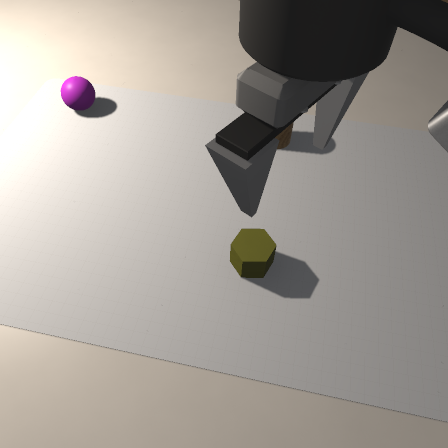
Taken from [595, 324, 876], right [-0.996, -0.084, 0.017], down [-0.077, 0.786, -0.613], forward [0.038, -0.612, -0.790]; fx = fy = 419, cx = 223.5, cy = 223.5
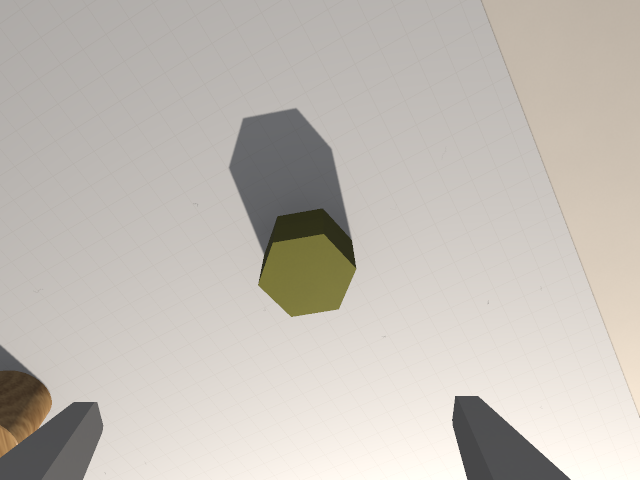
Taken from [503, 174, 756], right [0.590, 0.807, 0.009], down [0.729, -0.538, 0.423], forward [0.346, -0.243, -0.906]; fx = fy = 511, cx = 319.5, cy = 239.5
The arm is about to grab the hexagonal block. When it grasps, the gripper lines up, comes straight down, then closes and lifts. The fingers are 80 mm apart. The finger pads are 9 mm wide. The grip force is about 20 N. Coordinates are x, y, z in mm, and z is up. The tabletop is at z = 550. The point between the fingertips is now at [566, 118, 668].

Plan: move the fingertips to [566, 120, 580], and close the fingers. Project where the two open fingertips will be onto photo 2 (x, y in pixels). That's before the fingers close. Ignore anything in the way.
[194, 242] and [404, 238]

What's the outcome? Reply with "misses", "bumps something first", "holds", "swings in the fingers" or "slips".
misses

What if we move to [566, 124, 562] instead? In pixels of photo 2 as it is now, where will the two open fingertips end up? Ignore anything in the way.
[209, 217] and [404, 214]

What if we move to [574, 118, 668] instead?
[127, 435] and [471, 430]

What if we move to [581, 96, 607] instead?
[155, 341] and [380, 337]

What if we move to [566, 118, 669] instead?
[98, 416] and [454, 411]

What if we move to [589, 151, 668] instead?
[281, 406] and [633, 401]
